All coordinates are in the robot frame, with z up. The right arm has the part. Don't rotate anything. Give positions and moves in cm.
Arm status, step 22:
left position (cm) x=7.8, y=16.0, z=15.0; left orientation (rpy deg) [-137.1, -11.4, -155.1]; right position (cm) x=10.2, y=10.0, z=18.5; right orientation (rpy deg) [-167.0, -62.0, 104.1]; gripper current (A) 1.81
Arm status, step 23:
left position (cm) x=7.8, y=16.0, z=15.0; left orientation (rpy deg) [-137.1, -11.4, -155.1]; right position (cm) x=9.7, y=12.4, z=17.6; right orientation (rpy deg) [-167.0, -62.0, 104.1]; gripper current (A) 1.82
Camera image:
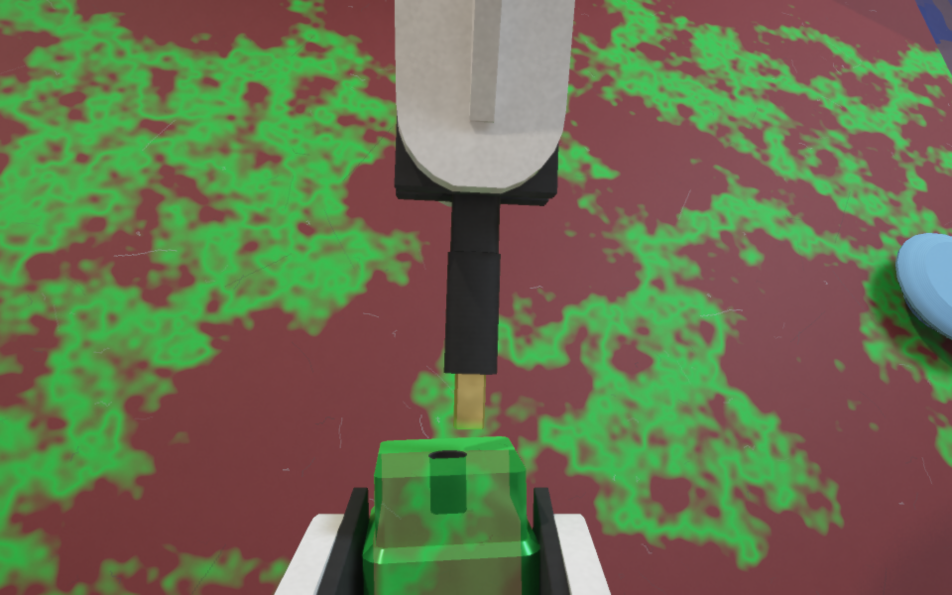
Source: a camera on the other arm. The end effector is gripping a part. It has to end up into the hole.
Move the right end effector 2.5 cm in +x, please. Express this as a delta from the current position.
x=2.5, y=0.0, z=0.0
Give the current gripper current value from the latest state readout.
1.82 A
